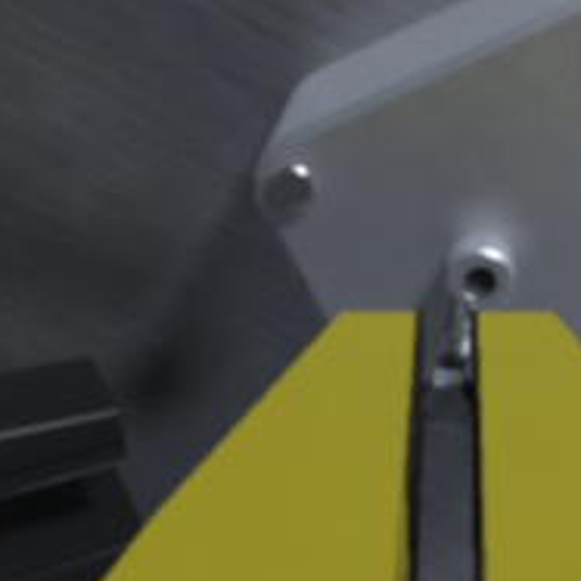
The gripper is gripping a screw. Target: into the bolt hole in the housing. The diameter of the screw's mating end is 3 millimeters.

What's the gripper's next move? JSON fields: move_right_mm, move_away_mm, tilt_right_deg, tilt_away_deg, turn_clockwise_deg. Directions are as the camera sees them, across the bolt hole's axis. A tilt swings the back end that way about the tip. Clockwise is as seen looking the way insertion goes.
{"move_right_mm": 2.1, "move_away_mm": 0.6, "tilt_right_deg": 4, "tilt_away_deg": 0, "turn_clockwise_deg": 0}
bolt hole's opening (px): [480, 282]
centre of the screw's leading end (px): [462, 304]
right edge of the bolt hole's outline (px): [497, 281]
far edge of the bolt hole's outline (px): [481, 297]
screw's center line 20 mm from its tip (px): [448, 386]
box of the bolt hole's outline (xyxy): [464, 266, 497, 297]
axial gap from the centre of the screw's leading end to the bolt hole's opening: 8.0 mm
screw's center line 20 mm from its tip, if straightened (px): [463, 386]
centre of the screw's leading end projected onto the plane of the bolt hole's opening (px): [462, 277]
